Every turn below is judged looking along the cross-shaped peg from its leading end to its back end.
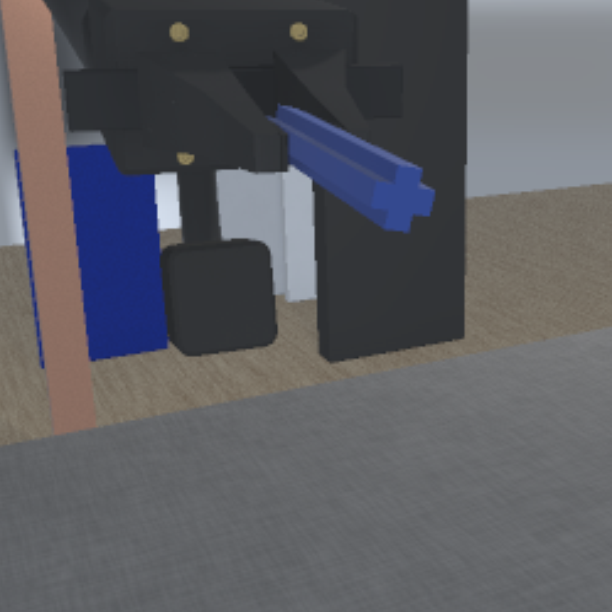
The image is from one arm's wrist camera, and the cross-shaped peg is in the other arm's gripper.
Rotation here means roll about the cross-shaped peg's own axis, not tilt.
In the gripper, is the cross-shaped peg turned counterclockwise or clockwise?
Clockwise
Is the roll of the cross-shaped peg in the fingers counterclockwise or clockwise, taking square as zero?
Clockwise
